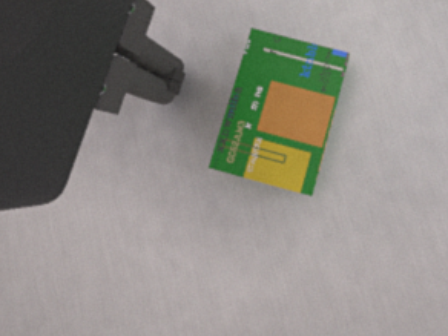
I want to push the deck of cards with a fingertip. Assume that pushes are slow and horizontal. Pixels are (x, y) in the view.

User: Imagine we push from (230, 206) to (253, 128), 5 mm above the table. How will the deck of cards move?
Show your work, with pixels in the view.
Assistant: In the view, it goes mostly up.
The center of mass is at (282, 111).
The push's line passes left of the center of mass.
Pushing up, left of the center of mass, turns it clockwise.
Answer: It slides, and turns clockwise by about 15° (seen from above).
